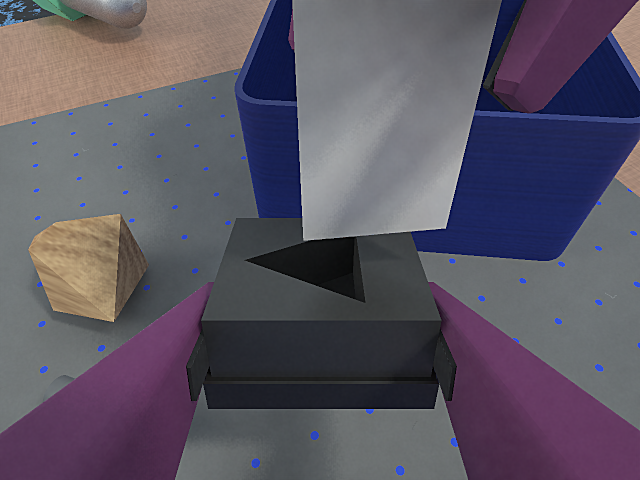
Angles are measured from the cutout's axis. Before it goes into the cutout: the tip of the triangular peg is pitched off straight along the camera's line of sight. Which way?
Away from the lens

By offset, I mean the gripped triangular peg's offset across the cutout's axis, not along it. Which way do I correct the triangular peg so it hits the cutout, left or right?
left

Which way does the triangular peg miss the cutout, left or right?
right

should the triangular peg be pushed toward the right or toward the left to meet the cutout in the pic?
toward the left

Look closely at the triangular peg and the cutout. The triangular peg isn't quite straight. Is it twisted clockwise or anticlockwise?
anticlockwise

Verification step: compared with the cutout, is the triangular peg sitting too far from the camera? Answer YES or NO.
YES

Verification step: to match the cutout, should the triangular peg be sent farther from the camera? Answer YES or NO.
NO

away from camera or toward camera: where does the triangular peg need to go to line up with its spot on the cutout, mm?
toward camera, 1.7 mm
